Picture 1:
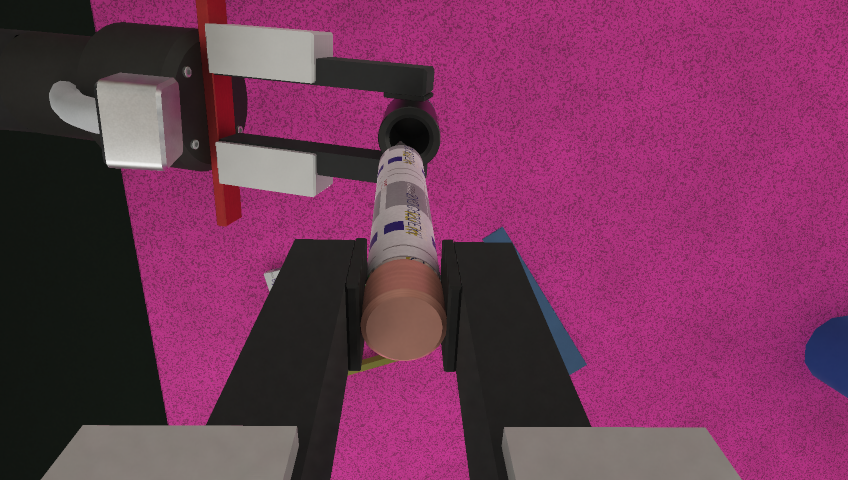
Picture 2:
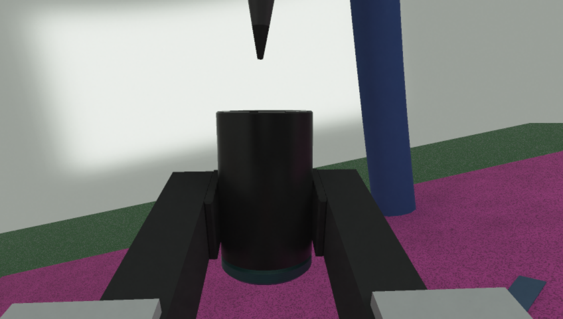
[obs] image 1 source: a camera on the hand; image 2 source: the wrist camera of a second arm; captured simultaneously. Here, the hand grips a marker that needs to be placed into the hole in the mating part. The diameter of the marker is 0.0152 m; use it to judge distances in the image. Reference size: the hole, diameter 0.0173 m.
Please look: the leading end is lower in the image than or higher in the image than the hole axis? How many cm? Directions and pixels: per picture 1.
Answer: Higher, 0.12 cm
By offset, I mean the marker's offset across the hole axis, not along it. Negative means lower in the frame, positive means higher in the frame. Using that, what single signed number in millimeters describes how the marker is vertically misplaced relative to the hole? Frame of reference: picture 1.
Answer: +1.2 mm
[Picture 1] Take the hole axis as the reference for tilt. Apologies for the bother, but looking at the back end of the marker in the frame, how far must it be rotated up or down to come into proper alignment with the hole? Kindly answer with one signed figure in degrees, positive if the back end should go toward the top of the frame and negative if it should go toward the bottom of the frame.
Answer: +2°
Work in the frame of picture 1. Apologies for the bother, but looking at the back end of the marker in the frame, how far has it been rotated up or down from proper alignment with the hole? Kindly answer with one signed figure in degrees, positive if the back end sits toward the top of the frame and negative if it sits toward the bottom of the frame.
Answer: -2°
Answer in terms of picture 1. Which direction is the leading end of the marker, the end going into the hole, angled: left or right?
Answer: left
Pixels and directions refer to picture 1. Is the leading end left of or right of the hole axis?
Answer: Left
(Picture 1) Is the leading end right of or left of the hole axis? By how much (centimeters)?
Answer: Left, 0.33 cm
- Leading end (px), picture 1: (400, 143)
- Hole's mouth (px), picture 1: (409, 138)
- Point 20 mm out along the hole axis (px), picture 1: (408, 149)
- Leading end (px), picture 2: (260, 59)
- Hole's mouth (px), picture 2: (264, 110)
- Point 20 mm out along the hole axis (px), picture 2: (263, 35)
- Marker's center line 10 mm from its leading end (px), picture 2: (260, 19)
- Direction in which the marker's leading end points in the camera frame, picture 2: [-0.02, 0.99, 0.13]
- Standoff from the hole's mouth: 1.35 cm
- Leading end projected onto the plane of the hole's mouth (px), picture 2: (261, 111)
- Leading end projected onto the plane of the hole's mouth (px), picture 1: (401, 136)
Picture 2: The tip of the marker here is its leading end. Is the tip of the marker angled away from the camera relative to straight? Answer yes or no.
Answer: no
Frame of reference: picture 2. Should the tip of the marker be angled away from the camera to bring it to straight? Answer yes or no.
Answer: yes
